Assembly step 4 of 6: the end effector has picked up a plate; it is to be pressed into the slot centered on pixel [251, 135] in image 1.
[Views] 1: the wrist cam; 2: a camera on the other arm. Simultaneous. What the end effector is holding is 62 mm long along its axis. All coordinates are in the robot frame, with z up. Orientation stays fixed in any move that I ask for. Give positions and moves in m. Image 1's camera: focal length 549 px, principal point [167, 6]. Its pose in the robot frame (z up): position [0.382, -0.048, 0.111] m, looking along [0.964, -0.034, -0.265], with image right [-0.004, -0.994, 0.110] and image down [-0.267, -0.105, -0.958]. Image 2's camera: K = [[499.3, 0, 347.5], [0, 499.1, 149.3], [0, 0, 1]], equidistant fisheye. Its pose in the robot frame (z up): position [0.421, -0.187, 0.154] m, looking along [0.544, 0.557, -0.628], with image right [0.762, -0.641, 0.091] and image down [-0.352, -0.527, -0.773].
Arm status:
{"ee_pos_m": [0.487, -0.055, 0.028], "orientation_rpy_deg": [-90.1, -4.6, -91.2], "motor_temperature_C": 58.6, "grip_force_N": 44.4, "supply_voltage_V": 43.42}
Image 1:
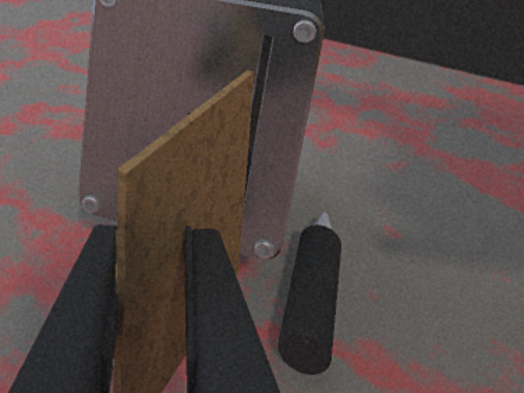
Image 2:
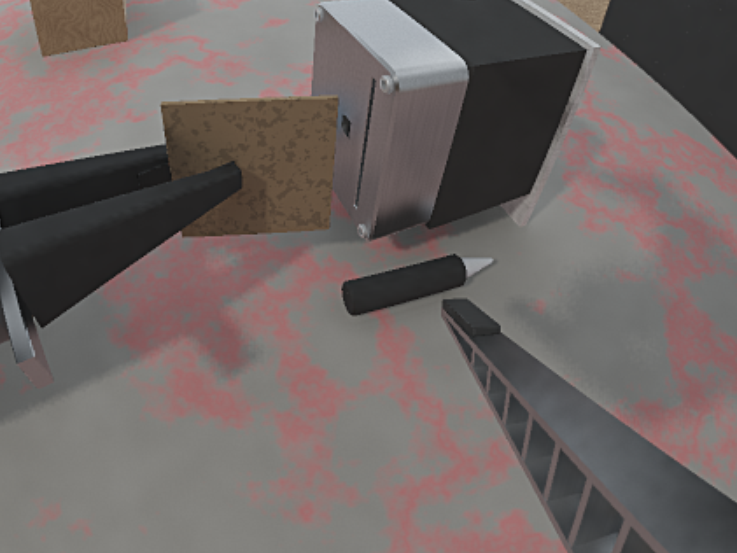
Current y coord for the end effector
-0.055 m

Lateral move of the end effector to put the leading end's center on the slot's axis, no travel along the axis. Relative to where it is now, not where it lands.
[0.000, 0.000, 0.006]

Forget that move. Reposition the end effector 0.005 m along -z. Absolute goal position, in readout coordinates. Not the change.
[0.487, -0.055, 0.023]
